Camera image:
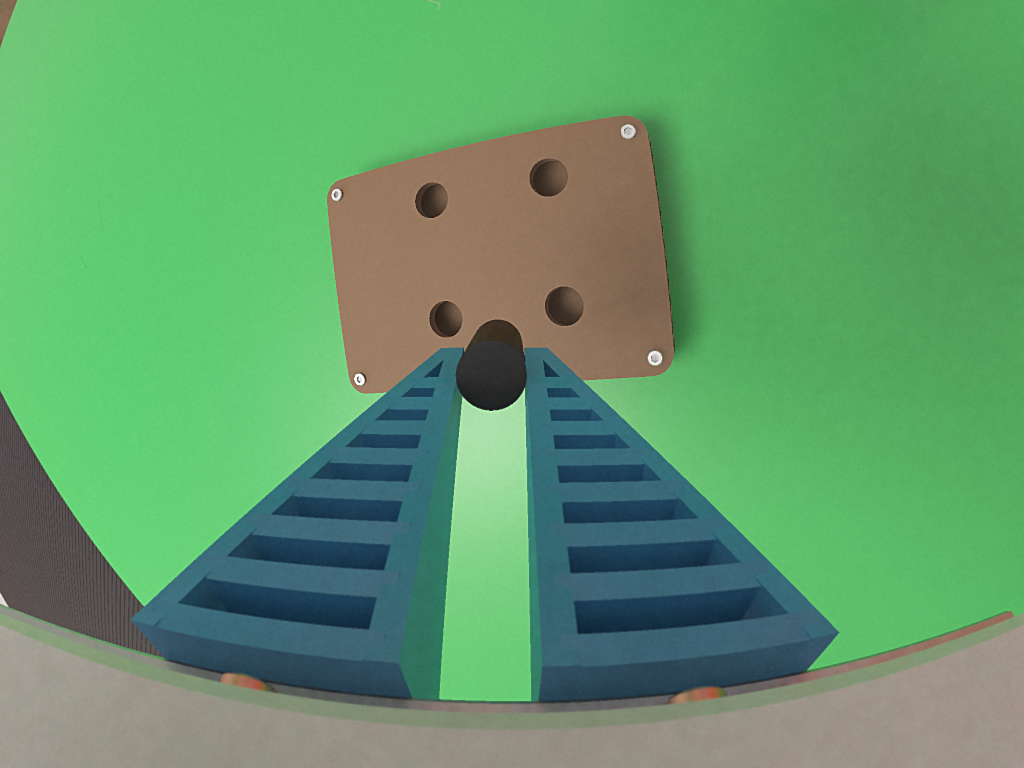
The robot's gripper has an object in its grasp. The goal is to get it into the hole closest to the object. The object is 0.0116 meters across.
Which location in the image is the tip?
(497, 344)
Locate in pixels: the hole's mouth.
(564, 306)
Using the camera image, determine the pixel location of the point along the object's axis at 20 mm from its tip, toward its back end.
(494, 357)
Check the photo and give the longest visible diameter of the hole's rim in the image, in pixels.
40
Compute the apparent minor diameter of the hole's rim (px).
39
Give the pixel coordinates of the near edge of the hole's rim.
(582, 300)
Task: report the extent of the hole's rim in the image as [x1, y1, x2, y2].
[544, 286, 583, 326]
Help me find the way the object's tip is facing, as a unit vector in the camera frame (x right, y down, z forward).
[0.00, -0.21, 0.98]
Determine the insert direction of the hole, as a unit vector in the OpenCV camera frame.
[0.32, -0.19, 0.93]
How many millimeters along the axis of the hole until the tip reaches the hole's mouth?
Can't tell exactly when looking along the axis: about 30 to 47 mm. A look from the side would settle it.
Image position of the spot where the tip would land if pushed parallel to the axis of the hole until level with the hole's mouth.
(541, 328)
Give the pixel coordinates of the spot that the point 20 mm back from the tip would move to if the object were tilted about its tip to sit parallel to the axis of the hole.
(463, 356)
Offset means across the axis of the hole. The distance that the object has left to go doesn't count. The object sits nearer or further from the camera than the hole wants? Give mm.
Further, 8.7 mm.
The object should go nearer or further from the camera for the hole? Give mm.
Nearer, 8.7 mm.
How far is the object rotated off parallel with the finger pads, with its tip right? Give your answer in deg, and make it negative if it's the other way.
0
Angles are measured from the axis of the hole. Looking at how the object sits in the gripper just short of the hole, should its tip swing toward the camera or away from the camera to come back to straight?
Its tip should swing 18° toward the camera.
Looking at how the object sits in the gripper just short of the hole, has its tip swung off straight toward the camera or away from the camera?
Its tip has swung 18° away from the camera.
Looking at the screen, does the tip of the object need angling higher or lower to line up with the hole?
Lower
